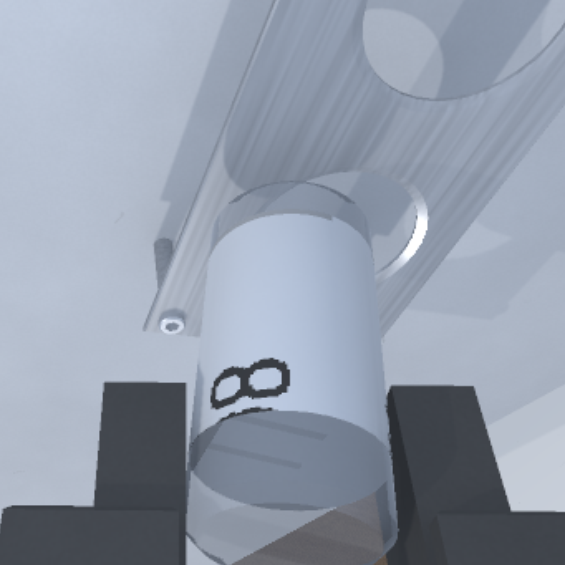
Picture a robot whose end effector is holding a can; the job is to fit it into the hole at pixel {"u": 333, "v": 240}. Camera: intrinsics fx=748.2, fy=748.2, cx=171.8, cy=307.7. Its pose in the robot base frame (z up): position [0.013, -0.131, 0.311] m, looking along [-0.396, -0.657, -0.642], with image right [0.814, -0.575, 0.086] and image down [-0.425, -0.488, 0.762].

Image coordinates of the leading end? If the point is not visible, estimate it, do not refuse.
(289, 234)

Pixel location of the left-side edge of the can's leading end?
(225, 246)

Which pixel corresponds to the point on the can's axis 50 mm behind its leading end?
(287, 471)

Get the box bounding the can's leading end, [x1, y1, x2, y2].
[222, 182, 359, 280]

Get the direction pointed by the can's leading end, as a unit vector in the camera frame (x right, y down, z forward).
[0.11, -0.76, 0.64]

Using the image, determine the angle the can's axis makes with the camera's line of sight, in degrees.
44°

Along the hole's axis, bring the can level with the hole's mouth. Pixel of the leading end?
(278, 190)

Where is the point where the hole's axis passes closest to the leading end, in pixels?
(347, 283)

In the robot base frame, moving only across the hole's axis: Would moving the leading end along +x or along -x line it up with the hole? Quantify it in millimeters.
+x, 2.6 mm

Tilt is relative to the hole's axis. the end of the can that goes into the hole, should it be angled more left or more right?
left

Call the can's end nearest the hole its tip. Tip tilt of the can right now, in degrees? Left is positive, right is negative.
-10°

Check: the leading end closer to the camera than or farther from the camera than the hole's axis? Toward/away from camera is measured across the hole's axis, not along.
closer

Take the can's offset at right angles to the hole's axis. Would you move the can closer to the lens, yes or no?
No

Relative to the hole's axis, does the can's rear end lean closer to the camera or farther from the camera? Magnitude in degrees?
closer, 4°

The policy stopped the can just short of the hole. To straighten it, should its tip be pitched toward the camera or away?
Its tip should be pitched toward the camera.

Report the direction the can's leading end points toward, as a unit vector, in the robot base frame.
[0.16, -0.11, -0.98]

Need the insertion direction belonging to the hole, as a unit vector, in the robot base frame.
[0.00, 0.00, -1.00]

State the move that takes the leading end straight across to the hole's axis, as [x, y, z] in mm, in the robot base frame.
[2.6, -20.4, 0.0]
